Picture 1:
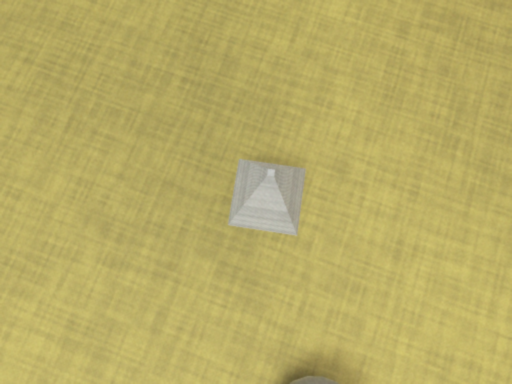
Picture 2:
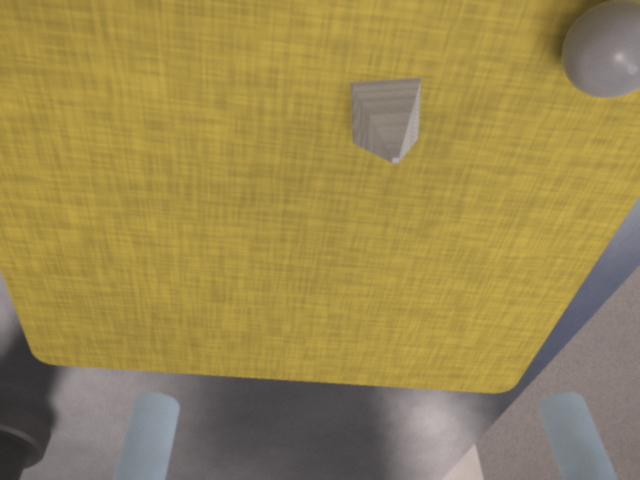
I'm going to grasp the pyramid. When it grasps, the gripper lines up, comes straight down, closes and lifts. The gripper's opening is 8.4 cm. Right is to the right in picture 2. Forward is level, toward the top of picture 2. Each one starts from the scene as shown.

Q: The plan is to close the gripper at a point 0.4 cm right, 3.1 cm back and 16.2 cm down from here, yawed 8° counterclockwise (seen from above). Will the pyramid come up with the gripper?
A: Yes

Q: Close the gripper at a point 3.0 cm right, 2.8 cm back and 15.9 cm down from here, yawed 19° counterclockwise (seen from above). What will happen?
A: It's held firmly, and lifts cleanly.

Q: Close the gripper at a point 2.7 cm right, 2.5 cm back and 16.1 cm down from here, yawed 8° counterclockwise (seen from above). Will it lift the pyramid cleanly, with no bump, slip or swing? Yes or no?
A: Yes

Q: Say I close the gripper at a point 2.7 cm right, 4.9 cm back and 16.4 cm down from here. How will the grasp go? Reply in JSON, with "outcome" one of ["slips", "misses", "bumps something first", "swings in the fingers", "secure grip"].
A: {"outcome": "misses"}

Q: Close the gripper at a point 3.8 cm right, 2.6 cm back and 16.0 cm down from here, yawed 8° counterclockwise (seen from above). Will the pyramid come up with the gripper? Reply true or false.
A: true

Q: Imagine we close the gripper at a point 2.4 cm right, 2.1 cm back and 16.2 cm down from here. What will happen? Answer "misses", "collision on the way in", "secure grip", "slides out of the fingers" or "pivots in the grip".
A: secure grip
